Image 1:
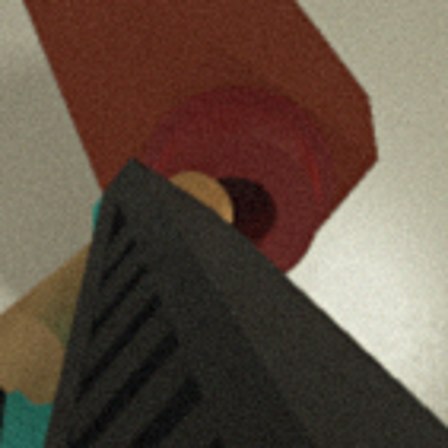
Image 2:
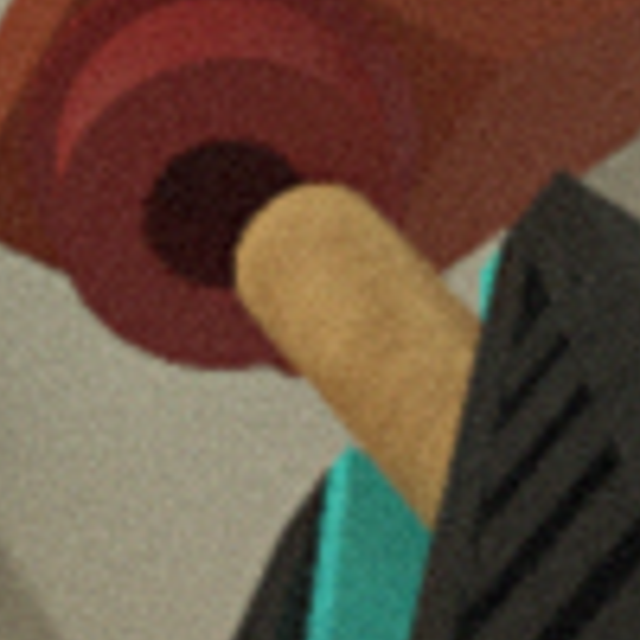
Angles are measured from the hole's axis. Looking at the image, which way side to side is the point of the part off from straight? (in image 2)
Left
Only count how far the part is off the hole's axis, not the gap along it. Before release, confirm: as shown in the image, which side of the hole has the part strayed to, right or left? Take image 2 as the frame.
Right
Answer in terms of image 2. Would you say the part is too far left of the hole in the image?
No
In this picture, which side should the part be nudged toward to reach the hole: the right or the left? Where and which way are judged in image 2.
It should be nudged toward the left.
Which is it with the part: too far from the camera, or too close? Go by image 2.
Too far from the camera, 1.8 mm.
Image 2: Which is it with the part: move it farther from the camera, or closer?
Move it closer to the camera, 1.8 mm.
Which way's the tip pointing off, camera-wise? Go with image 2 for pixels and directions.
Toward the camera.
